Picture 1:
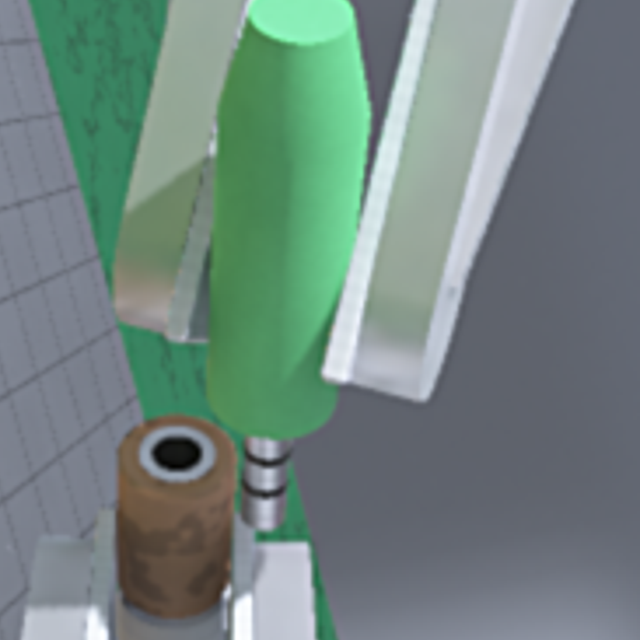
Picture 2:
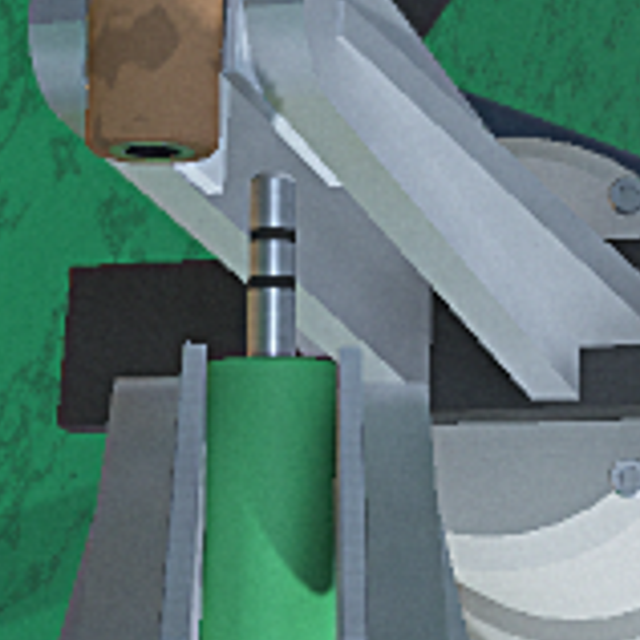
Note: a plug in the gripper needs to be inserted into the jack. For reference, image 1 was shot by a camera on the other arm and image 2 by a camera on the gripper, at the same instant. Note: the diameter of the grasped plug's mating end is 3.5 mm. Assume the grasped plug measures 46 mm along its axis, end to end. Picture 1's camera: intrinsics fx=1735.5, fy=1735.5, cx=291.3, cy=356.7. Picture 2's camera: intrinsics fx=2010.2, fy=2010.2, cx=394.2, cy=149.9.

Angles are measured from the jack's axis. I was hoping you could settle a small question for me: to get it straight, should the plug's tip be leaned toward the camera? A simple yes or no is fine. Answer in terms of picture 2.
No

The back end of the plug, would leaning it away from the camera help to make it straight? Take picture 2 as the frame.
No

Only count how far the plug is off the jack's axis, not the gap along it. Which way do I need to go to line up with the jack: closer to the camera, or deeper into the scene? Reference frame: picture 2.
Closer to the camera.

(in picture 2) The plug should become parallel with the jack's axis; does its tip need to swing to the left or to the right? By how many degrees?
right, 1°

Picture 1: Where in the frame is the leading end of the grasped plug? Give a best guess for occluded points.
[262, 517]

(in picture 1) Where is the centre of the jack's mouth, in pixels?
[177, 453]

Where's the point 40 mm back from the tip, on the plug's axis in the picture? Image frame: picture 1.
[294, 94]

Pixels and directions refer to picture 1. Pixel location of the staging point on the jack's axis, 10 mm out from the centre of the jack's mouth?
[179, 362]

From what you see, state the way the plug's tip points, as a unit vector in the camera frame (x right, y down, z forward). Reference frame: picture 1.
[-0.06, 0.71, 0.70]

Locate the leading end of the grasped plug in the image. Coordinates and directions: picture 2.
[272, 175]

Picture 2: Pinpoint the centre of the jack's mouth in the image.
[152, 151]

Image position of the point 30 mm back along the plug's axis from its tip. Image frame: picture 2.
[269, 588]

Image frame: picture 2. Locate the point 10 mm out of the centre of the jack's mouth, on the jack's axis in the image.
[147, 288]

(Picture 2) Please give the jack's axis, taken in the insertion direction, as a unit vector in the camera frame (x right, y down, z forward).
[0.00, -0.97, 0.23]

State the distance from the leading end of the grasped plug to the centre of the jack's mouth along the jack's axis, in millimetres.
0.6 mm

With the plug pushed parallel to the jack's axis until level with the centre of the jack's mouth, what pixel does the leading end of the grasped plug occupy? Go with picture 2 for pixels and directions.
[273, 166]

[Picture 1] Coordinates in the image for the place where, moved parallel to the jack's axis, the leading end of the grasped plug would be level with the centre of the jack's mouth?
[261, 522]
